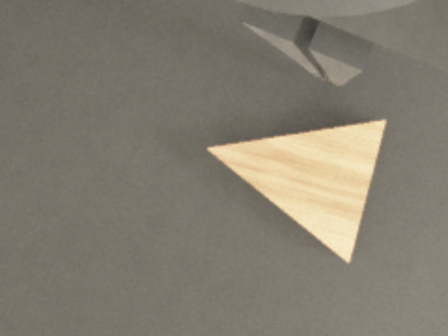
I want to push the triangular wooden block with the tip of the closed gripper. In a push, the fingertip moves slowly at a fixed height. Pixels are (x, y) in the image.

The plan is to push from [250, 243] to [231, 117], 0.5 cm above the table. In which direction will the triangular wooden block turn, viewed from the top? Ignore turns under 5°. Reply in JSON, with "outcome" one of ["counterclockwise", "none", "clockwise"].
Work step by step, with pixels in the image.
In the image, it goes mostly up.
The center of mass is at [314, 177].
The push's line passes left of the center of mass.
Pushing up, left of the center of mass, turns it clockwise.
Answer: {"outcome": "clockwise"}
